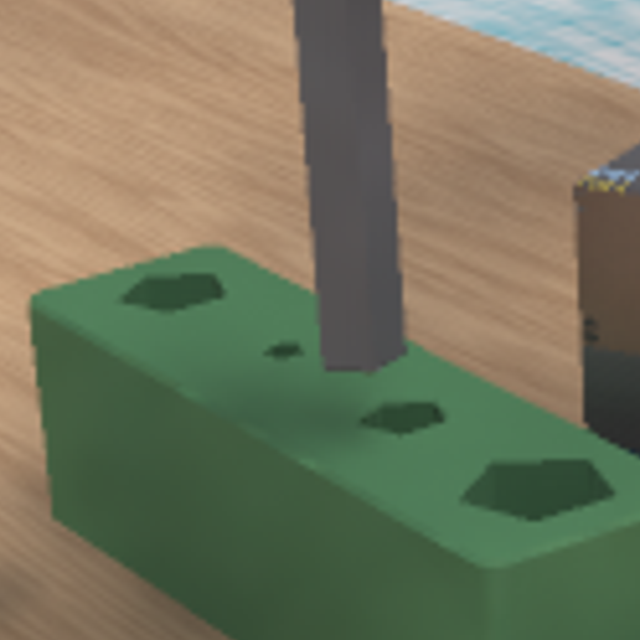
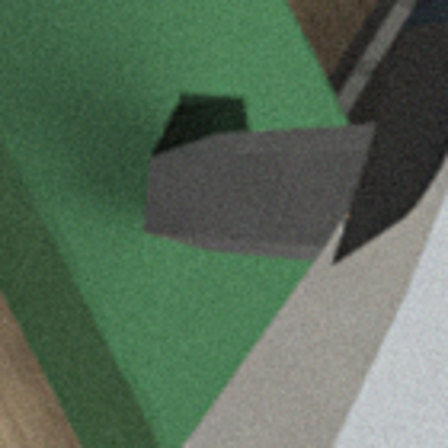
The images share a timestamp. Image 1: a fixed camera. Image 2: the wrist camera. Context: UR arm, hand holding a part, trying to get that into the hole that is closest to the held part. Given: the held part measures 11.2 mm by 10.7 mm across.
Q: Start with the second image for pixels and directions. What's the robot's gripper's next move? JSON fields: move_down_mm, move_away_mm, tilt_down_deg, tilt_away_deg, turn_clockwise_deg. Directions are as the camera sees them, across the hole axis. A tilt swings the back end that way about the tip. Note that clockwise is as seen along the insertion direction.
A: {"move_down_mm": -5.1, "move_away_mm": 4.9, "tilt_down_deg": 0, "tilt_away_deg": 0, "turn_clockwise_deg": 22}
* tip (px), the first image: (360, 359)
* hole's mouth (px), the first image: (404, 415)
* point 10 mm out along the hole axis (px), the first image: (399, 343)
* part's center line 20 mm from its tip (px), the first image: (349, 209)
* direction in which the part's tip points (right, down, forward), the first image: [0.08, 0.89, 0.45]
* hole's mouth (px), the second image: (207, 141)
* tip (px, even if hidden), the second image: (193, 192)
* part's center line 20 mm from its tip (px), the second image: (275, 193)
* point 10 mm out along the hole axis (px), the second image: (243, 139)
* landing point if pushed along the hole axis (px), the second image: (157, 191)
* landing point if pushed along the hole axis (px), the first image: (366, 433)
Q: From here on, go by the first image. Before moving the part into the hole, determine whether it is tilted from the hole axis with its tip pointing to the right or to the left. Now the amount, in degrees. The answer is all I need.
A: 0.0°
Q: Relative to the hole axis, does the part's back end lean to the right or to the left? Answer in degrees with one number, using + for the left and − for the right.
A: 0.0
